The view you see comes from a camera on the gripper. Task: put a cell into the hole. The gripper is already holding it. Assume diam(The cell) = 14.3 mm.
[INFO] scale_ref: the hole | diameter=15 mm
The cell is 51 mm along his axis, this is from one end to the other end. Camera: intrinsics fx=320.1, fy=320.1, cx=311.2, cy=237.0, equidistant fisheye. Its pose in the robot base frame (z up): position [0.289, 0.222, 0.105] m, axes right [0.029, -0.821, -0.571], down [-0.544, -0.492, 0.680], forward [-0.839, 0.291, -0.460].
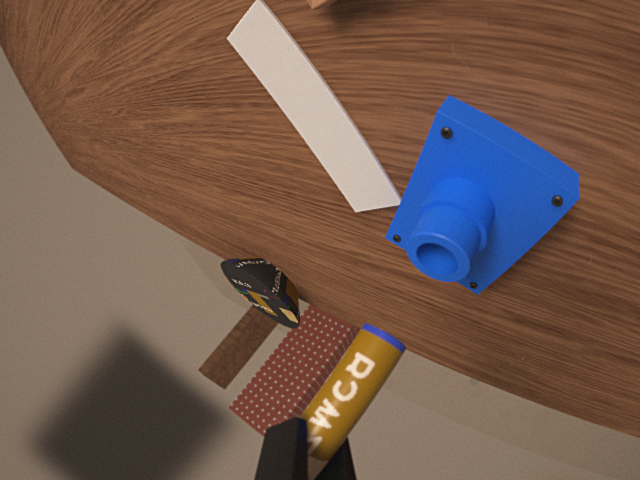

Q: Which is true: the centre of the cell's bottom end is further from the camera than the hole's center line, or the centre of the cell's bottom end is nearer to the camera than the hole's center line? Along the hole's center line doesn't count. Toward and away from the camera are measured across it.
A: Further

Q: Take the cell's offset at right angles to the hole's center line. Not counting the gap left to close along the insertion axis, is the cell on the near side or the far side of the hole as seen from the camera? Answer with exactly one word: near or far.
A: far

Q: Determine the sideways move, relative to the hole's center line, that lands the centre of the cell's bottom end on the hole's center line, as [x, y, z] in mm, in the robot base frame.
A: [2.8, -2.3, 0.0]
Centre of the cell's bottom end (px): (385, 335)

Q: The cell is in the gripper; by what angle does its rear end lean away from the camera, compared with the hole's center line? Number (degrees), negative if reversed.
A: 13

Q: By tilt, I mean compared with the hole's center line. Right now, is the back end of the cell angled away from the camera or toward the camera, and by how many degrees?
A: Away from the camera, 13 degrees

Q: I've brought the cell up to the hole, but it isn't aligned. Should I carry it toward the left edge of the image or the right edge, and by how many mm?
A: The right edge, 3 mm

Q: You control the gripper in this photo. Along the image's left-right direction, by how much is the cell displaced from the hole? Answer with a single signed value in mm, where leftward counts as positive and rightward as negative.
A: +3 mm

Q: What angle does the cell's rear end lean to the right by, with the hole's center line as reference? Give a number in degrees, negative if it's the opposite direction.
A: -1
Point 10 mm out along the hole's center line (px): (424, 282)
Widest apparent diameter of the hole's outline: 45 px
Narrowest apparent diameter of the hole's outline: 27 px

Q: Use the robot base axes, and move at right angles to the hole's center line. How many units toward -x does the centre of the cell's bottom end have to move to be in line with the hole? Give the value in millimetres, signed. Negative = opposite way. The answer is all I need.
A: -3
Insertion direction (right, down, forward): [0.57, -0.68, 0.46]
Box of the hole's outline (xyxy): [416, 242, 458, 274]

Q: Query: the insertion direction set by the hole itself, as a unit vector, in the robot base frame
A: [0.00, 0.00, -1.00]
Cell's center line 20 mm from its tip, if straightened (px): (348, 393)
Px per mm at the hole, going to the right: 3.0
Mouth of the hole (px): (436, 259)
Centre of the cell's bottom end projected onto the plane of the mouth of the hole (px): (428, 260)
